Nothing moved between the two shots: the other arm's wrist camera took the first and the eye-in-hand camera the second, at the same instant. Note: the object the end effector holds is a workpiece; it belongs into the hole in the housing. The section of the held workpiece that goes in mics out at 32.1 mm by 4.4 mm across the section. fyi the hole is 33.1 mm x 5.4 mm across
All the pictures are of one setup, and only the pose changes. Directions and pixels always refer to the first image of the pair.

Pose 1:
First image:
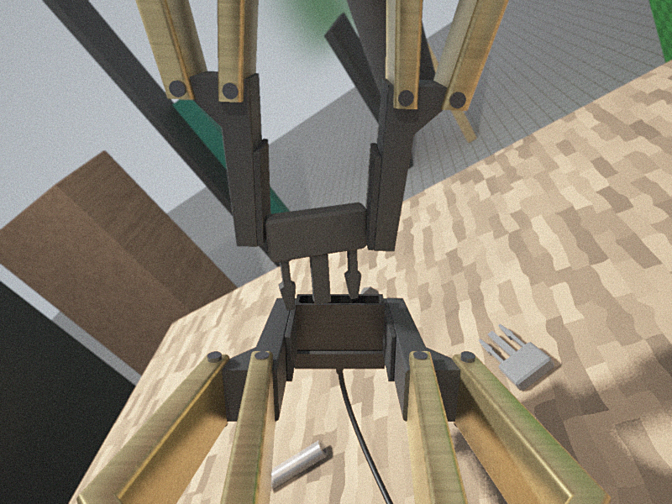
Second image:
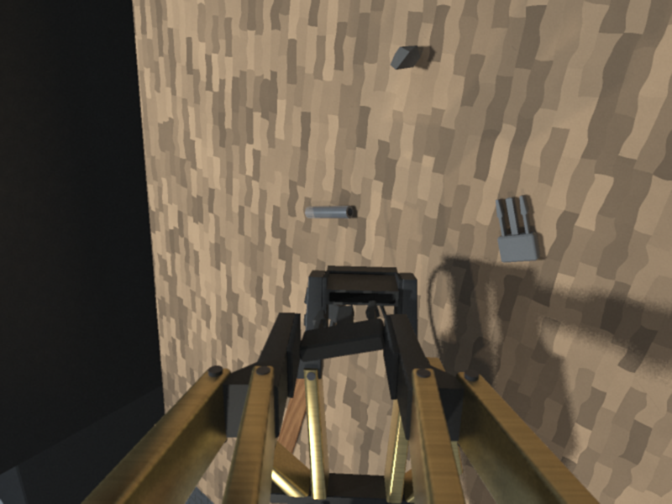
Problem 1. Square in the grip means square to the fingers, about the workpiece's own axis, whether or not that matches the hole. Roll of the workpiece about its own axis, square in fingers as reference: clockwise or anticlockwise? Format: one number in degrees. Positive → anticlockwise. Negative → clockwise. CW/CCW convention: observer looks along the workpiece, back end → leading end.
14

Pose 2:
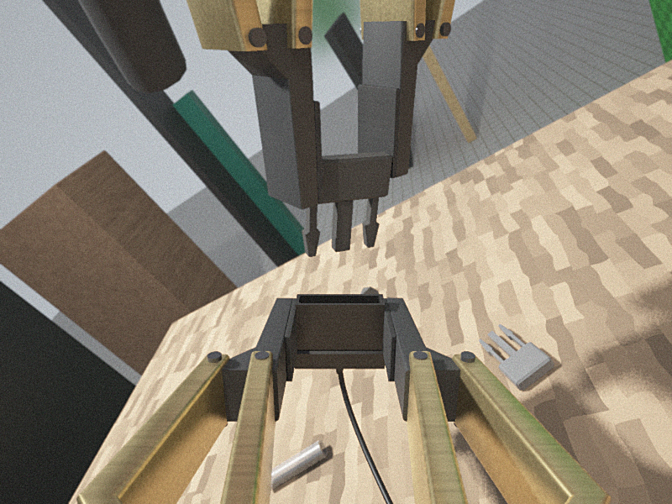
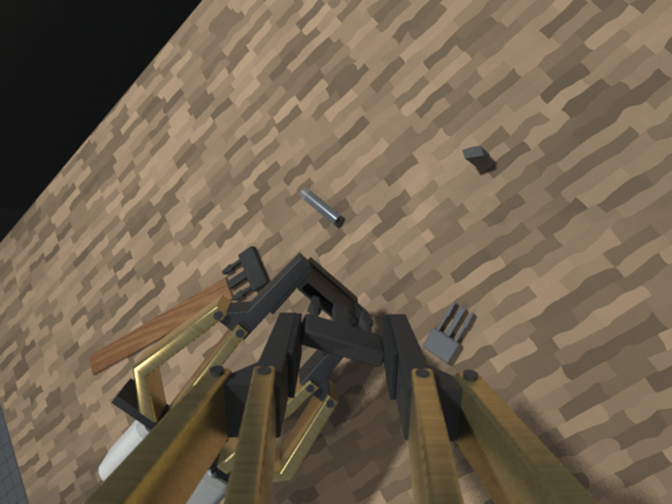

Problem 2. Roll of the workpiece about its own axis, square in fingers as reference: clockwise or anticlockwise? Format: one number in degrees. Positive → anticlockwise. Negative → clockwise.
-19

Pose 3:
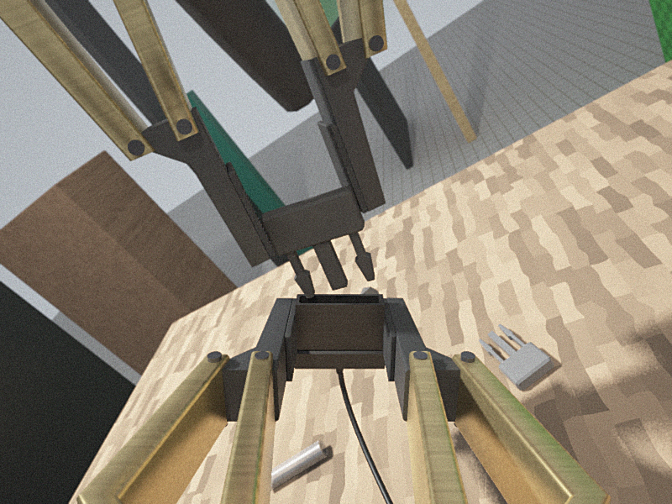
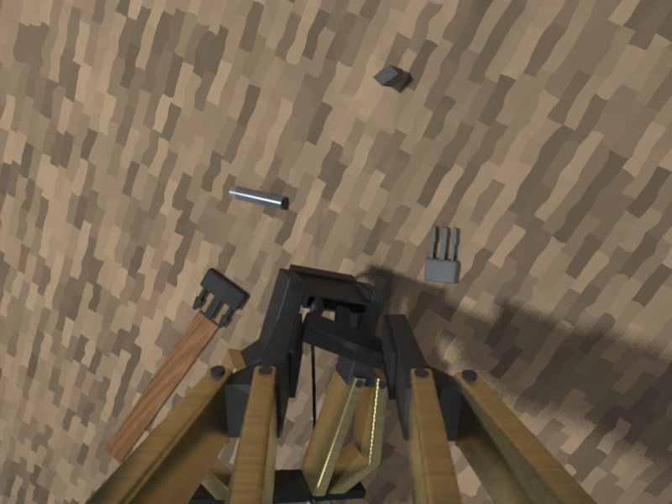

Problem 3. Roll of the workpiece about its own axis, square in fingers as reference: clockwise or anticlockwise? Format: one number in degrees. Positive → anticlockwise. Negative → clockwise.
-22

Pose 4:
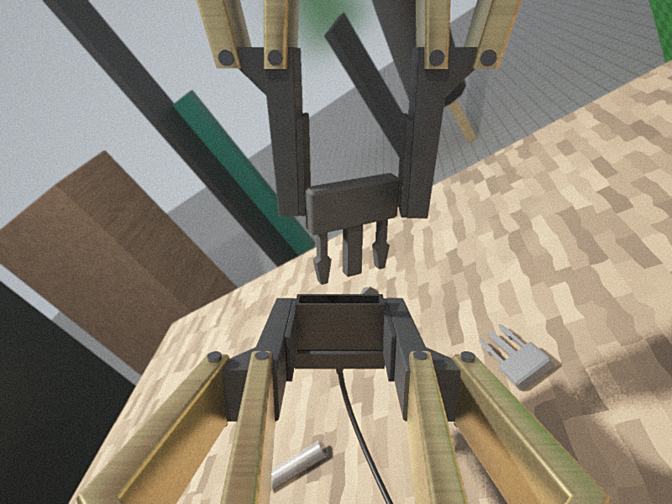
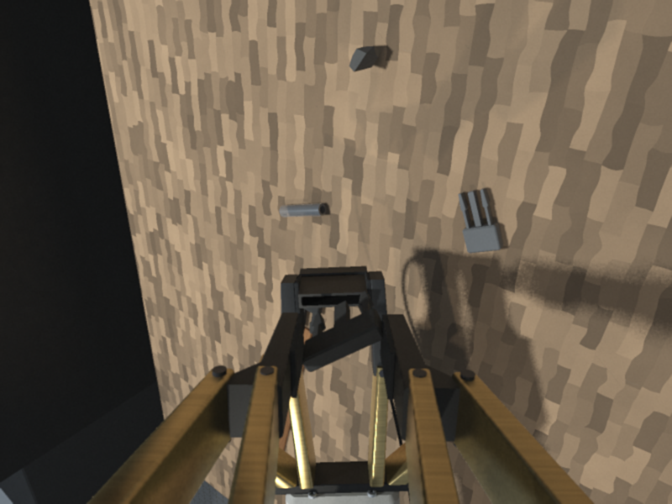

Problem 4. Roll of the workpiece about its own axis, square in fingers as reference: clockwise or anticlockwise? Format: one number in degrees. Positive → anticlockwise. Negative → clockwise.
29

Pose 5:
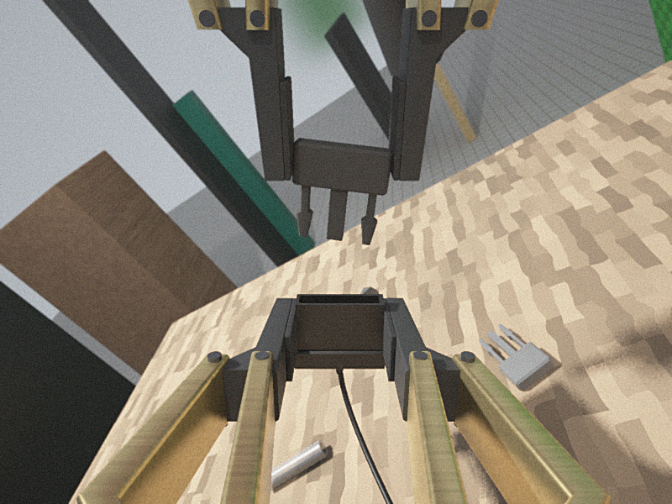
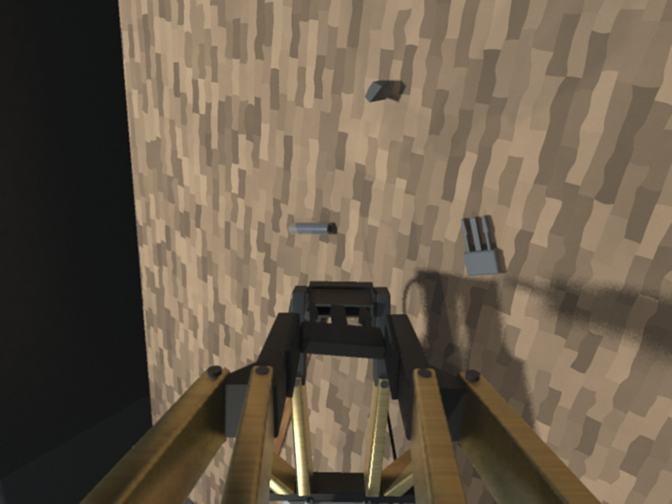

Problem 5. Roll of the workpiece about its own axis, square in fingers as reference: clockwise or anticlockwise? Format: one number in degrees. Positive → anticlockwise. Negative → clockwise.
-7

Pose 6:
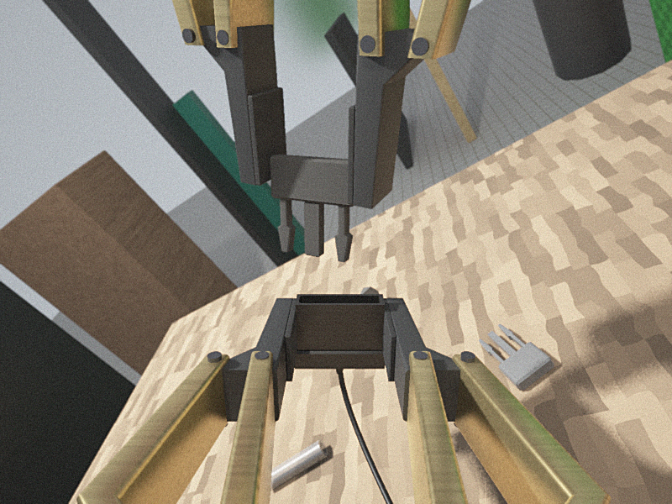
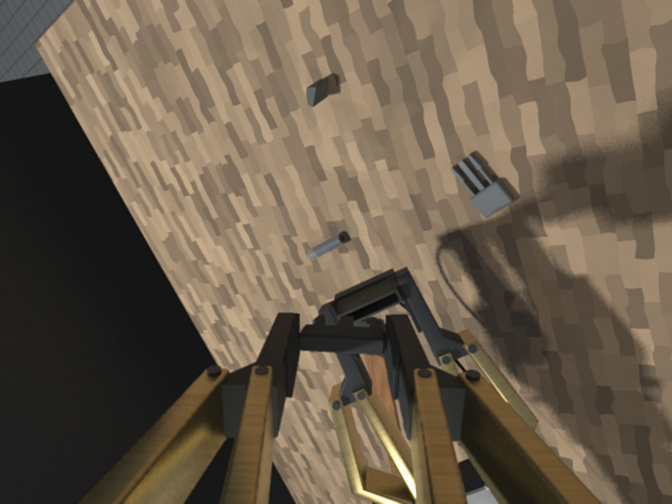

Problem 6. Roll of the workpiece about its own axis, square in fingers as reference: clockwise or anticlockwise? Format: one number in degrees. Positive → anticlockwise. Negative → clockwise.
0
